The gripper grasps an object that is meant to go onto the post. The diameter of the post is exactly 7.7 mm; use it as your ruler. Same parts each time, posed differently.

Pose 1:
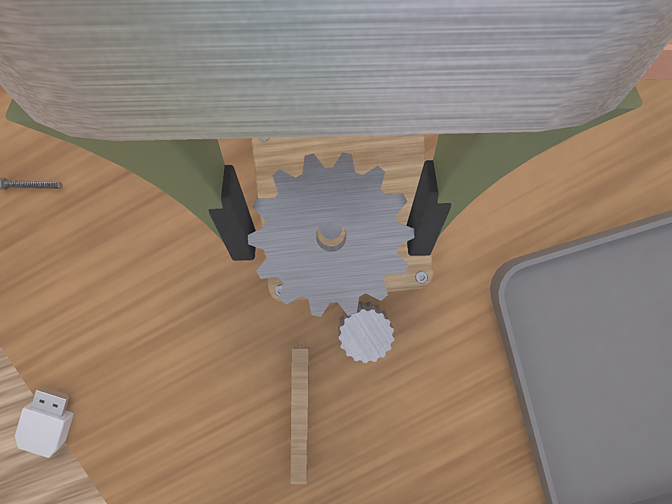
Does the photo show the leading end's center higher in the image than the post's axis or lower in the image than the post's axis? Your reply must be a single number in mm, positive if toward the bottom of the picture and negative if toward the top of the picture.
0.0
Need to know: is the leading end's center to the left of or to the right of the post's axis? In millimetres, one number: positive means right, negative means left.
0.0
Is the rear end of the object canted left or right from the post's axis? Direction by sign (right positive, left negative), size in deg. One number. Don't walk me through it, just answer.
0
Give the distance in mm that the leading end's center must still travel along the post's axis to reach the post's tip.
Unclear when looking along the axis: roughly 7 to 23 mm. A side view would help.

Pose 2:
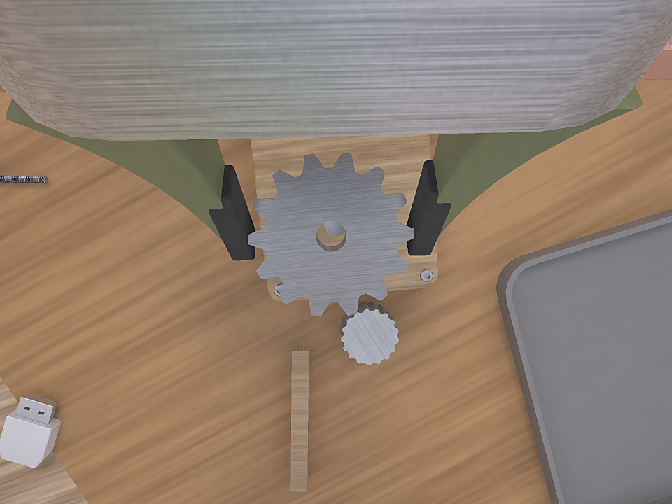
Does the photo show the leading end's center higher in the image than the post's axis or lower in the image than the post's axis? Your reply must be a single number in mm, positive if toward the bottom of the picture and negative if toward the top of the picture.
1.9
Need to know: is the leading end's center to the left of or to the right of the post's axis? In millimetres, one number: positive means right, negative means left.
-1.8
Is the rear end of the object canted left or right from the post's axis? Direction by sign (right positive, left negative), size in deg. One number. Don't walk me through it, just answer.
-1
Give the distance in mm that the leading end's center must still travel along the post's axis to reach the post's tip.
Unclear when looking along the axis: roughly 0 to 15 mm. A side view would help.

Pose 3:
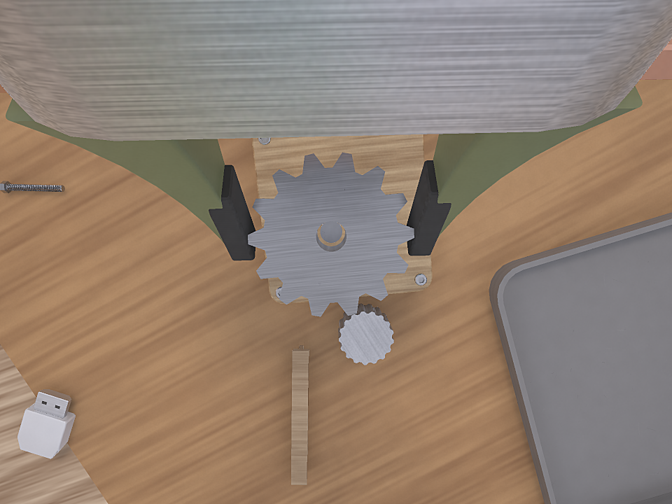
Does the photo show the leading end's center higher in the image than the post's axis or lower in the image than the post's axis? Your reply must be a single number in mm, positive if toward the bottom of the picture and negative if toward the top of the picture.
-1.4
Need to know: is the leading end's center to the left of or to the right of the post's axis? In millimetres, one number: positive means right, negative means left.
-0.1
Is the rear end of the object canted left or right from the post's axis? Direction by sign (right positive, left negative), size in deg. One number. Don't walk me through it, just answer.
0
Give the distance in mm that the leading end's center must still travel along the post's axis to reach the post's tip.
Unclear when looking along the axis: roughly 8 to 24 mm. A side view would help.

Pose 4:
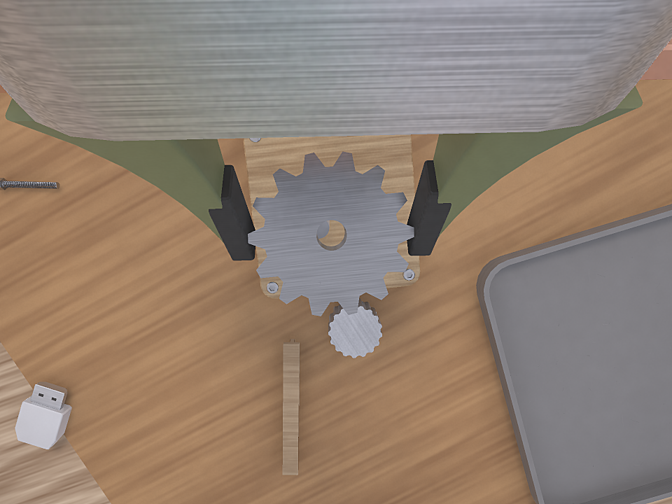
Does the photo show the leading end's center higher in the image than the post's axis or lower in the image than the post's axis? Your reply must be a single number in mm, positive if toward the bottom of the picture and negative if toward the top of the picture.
-0.5
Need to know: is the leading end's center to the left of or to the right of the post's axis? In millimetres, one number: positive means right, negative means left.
4.4
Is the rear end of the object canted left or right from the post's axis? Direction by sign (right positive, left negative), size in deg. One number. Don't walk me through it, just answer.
1
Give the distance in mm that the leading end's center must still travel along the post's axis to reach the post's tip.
Unclear when looking along the axis: roughly 12 to 28 mm. A side view would help.

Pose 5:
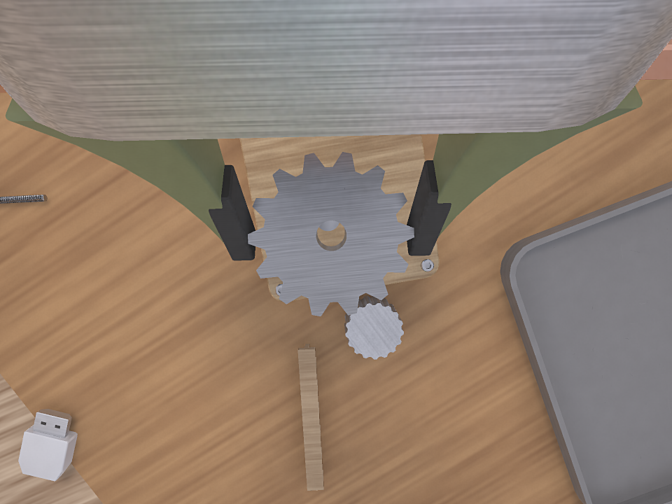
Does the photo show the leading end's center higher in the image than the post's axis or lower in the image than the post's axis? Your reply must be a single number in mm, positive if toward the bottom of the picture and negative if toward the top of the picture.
3.5
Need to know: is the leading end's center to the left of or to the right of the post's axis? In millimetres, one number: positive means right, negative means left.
1.0
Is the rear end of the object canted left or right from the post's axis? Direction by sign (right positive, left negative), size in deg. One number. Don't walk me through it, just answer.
0
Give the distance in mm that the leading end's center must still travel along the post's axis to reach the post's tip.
Unclear when looking along the axis: roughly 0 to 14 mm. A side view would help.
